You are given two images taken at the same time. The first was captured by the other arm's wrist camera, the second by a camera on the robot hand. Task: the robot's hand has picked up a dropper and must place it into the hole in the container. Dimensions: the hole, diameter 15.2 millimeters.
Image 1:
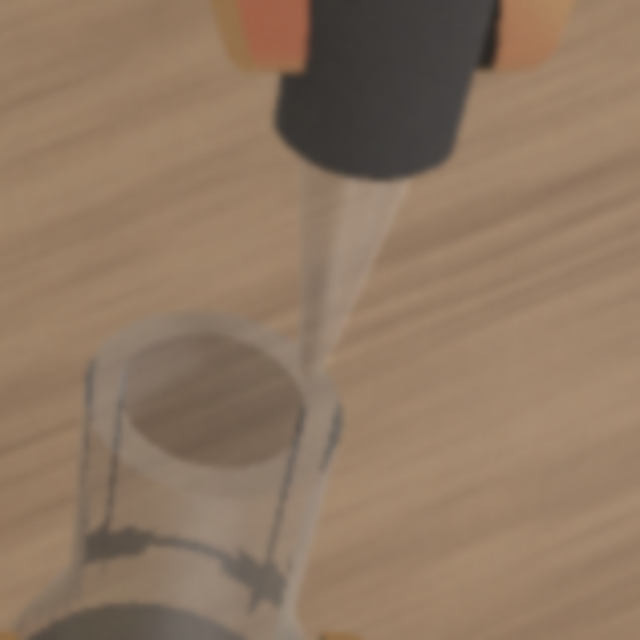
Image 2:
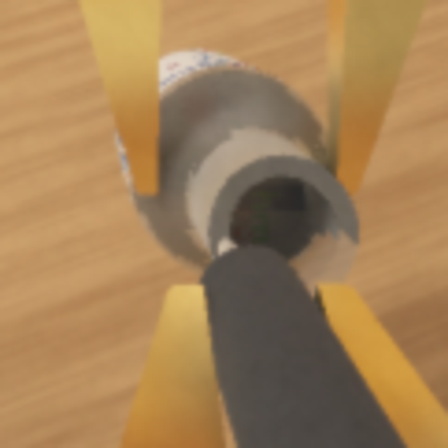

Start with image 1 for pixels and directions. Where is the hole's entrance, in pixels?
(211, 396)
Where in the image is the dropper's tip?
(310, 372)
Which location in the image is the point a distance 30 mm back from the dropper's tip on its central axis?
(379, 50)
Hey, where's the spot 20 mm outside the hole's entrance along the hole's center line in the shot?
(244, 205)
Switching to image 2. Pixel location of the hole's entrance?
(283, 232)
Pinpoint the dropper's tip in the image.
(225, 245)
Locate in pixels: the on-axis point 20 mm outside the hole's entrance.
(313, 266)
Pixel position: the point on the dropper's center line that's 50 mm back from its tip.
(291, 392)
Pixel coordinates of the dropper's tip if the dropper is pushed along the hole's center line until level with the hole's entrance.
(224, 243)
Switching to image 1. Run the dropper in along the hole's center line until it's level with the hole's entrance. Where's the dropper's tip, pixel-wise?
(307, 383)
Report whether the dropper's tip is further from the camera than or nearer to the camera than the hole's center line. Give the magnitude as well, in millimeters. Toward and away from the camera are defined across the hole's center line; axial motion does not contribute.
Further, 4.1 mm
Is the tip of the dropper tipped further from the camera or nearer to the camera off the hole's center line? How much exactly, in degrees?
Nearer, 3°
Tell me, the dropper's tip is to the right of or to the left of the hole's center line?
Right
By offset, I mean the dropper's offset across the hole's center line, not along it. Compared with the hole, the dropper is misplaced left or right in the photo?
Right
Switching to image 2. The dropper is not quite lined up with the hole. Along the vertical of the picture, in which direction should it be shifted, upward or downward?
Upward
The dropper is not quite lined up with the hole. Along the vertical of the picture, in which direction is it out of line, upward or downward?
Downward
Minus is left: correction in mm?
8.3 mm
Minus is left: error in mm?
-8.3 mm
